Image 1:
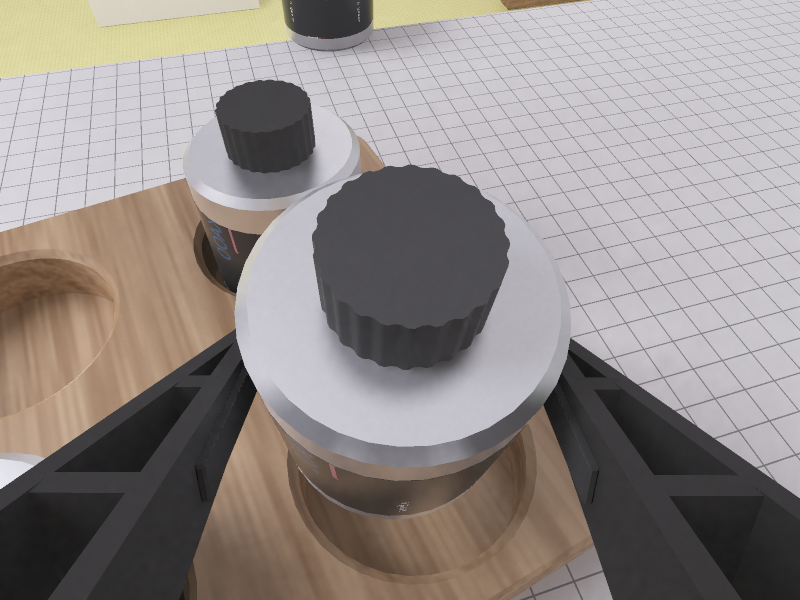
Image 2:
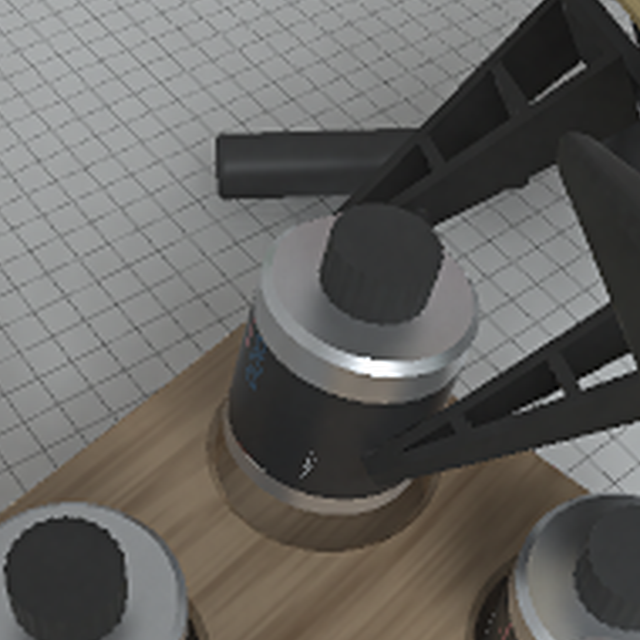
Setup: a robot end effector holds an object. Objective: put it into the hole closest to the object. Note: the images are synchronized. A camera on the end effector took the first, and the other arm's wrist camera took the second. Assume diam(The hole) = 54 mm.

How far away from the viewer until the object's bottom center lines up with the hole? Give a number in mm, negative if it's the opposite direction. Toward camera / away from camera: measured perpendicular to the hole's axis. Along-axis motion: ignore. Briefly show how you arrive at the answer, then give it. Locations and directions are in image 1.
Image 1: bottom at [392, 405], hole at [412, 447]
Image 2: bottom at [321, 437], hole at [325, 449]
Let g be the gap along the axis, d the offset away from image 1's camera, and s the offset to the right in image 1
s ≈ -4.8 mm
In image 1 it looks 8.5 mm out along the axis: 0.39 g + 0.92 d + 0.04 s = 8.5
In image 2 it looks 2.7 mm out along the axis: 0.56 g - 0.35 d + 0.75 s = 2.7
Solving: g = 13.6 mm, d = 3.7 mm
So: -3.7

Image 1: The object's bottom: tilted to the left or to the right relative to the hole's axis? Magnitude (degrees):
Left, 2°

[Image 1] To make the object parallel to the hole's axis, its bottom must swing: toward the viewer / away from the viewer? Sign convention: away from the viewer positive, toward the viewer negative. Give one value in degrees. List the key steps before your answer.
Bottom at [392, 405]
50 mm back along its center line: [405, 292]
If it were straight, that would be at [394, 247]
The difference has a component of 41.7 px toward the viewer
At about 5.24 px/mm, that's 41.7 / 5.24 = 8.0 mm
Its top leans asin(8.0 / 50) = 9° that way, so its bottom points away from the viewer
So: -9

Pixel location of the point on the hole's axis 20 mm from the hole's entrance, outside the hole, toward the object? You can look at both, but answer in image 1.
[415, 408]

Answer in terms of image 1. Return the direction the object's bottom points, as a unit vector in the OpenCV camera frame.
[-0.05, 0.48, 0.87]

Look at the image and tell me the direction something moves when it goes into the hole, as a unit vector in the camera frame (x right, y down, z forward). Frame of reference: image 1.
[-0.01, 0.62, 0.79]

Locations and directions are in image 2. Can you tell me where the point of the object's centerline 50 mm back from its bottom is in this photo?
[373, 286]

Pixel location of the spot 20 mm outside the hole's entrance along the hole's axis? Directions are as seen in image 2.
[332, 401]

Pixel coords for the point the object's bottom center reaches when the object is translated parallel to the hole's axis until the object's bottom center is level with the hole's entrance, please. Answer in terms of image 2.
[317, 468]

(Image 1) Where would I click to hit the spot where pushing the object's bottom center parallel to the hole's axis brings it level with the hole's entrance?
[392, 432]

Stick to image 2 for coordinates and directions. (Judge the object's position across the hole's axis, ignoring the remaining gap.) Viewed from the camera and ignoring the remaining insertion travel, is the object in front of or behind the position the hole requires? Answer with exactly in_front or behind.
in_front

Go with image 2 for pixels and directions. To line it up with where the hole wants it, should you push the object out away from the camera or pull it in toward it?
Push out
